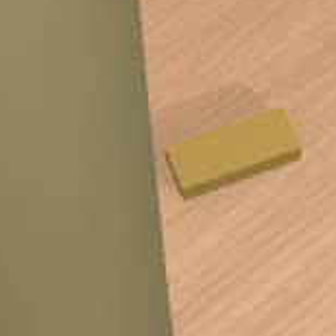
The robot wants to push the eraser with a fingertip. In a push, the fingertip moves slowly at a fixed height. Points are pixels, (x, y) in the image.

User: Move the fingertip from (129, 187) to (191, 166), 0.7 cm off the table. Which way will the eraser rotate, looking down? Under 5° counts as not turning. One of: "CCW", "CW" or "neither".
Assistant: neither
